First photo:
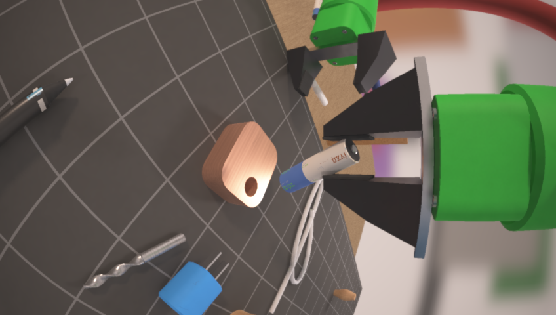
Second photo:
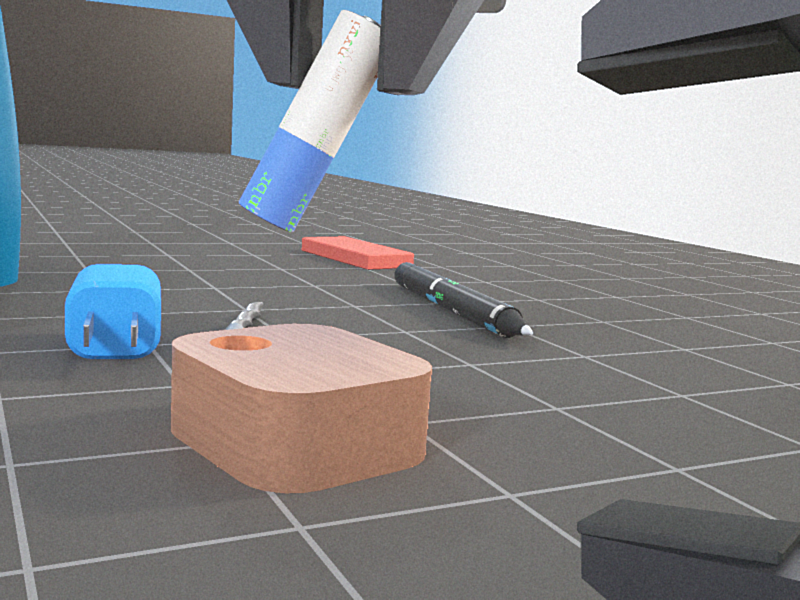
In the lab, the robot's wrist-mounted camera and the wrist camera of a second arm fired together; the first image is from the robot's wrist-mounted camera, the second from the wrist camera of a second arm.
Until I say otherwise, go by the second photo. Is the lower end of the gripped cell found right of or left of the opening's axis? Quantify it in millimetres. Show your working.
Tip at (265, 218), opening at (240, 342)
Gap along the axis ≈ 30.6 mm
Pushed straight in, it lands at (260, 345)
Its miss has a component of 20.1 px right
Scale that way ≈ 4.22 px/mm
Offset = 20.1 / 4.22 = 4.8 mm
Answer: right, 4.8 mm

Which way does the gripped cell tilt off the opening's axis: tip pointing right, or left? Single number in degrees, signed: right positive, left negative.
-26

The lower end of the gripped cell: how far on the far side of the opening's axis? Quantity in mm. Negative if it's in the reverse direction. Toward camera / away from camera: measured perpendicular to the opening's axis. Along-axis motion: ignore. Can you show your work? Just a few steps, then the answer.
The second photo: tip at (265, 218), opening at (240, 342)
The first photo: tip at (287, 182), opening at (251, 186)
Let g be the gap along the axis, d the offset away from the second photo's camera, and s the offset to the right in the second photo
s ≈ 4.8 mm
In the second photo it looks 29.1 mm out along the axis: 0.97 g + 0.24 d = 29.1
In the first photo it looks 22.8 mm out along the axis: 0.76 g - 0.54 d - 0.36 s = 22.8
Solving: g = 30.6 mm, d = -2.4 mm
Answer: -2.4
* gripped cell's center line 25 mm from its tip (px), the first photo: (316, 167)
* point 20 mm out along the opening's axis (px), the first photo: (273, 189)
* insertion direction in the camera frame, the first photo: [-0.83, 0.00, 0.56]
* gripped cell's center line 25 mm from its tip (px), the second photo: (317, 123)
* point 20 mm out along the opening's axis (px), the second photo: (243, 260)
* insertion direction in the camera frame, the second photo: [-0.06, 0.98, 0.19]
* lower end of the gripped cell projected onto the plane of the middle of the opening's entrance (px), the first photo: (251, 179)

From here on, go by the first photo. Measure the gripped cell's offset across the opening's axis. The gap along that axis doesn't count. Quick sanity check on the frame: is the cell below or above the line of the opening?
Above

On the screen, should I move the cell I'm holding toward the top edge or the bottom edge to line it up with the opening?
bottom
